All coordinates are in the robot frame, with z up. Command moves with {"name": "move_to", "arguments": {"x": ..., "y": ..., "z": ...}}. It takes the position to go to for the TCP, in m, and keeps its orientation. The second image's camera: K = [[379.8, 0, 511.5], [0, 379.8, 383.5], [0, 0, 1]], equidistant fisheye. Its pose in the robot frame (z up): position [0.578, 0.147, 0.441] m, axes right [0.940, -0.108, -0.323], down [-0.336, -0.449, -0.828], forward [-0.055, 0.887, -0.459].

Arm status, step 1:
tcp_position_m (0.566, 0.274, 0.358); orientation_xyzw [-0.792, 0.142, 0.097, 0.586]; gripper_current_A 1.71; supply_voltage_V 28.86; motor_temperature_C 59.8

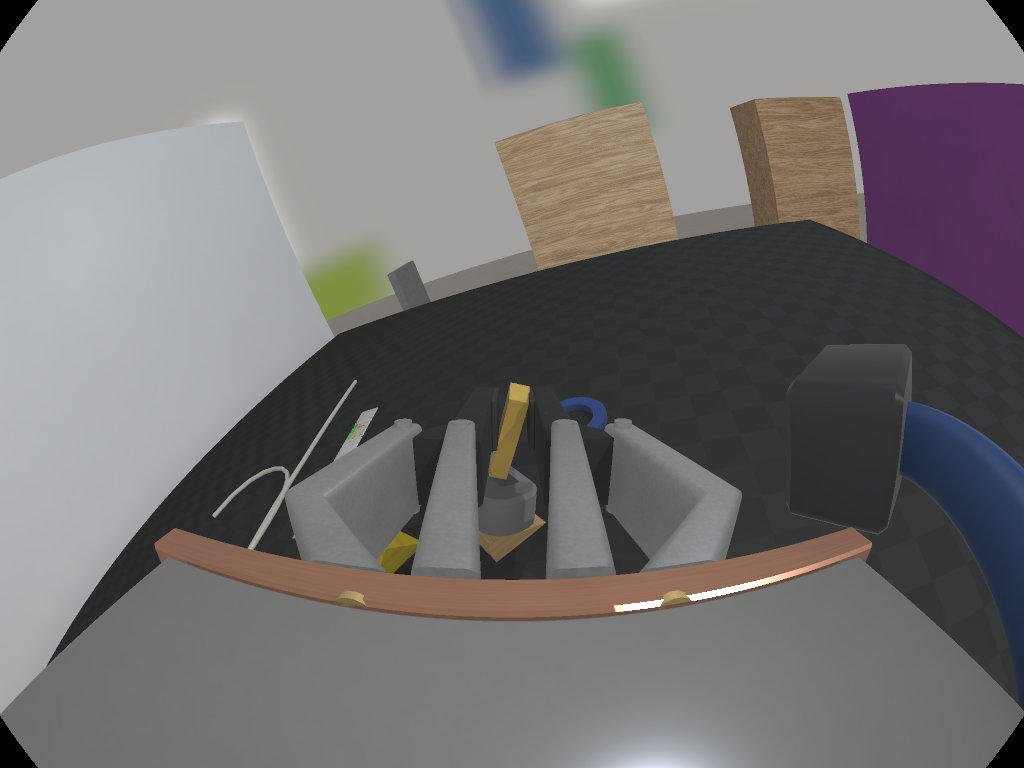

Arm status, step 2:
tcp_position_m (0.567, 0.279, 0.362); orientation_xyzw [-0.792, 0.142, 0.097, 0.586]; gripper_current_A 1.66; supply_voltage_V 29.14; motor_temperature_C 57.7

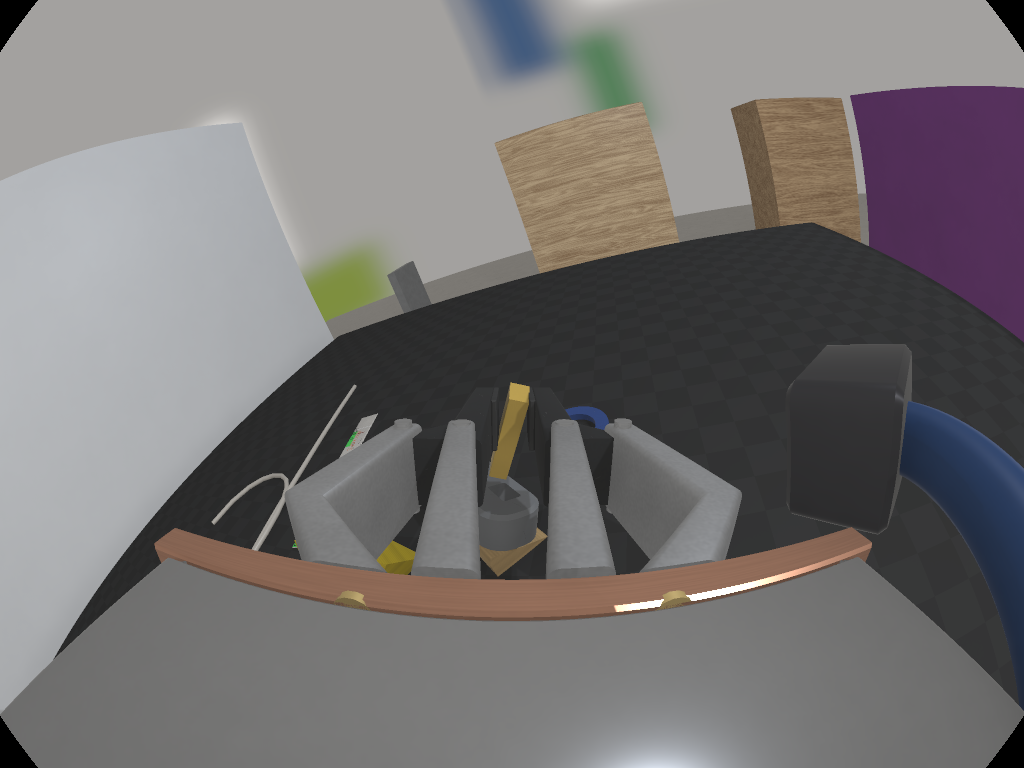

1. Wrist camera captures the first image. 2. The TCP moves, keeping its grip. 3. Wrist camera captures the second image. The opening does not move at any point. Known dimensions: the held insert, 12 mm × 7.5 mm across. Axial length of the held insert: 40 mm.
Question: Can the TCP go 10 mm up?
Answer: {"name": "move_to", "arguments": {"x": 0.567, "y": 0.279, "z": 0.372}}
